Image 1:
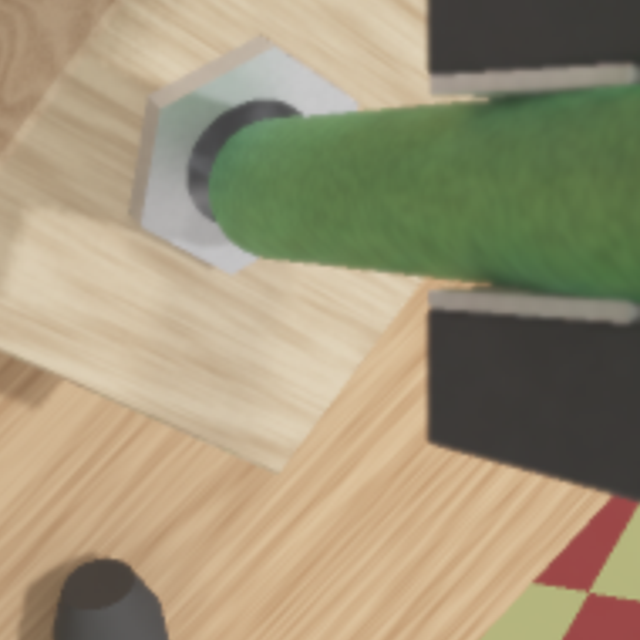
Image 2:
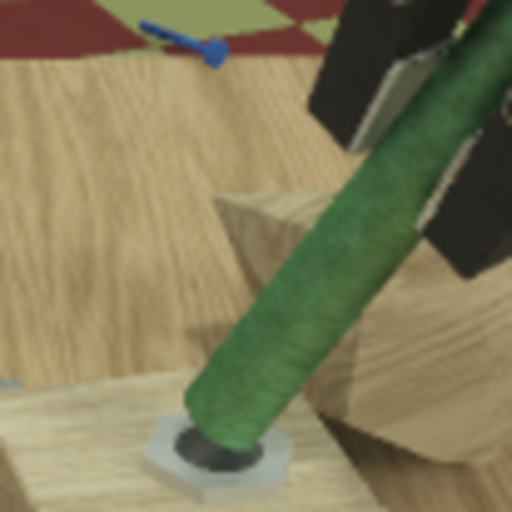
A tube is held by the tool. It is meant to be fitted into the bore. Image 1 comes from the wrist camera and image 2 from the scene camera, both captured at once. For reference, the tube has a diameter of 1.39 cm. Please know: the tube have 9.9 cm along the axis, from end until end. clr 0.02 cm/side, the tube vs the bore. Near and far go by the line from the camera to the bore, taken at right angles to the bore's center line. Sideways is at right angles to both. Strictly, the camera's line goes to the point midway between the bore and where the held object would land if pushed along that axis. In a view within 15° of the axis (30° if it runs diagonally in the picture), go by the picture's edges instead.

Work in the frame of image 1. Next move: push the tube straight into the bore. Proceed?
Not yet. Tilt the tube's back end 12 degrees toward the bottom of the picture and 25 degrees to the far side, pivoting on its tip. Then slide it straight in.
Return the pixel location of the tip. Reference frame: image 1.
(277, 189)
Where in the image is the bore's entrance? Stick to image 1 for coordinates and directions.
(252, 163)
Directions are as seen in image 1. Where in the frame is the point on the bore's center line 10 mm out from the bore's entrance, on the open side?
(297, 207)
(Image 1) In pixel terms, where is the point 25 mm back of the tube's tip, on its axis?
(367, 190)
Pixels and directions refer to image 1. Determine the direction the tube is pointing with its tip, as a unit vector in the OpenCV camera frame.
[-0.45, 0.02, 0.89]
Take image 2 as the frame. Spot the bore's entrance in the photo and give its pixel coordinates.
(218, 447)
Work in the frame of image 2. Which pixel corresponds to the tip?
(221, 415)
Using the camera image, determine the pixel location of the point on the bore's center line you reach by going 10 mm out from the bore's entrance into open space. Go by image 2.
(223, 393)
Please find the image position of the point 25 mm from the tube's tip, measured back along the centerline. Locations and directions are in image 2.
(306, 308)
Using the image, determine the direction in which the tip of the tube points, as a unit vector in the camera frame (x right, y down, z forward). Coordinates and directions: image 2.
[-0.46, 0.71, 0.53]
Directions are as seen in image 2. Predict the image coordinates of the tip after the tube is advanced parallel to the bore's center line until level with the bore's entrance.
(218, 447)
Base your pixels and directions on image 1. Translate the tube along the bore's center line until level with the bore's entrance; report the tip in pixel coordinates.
(251, 163)
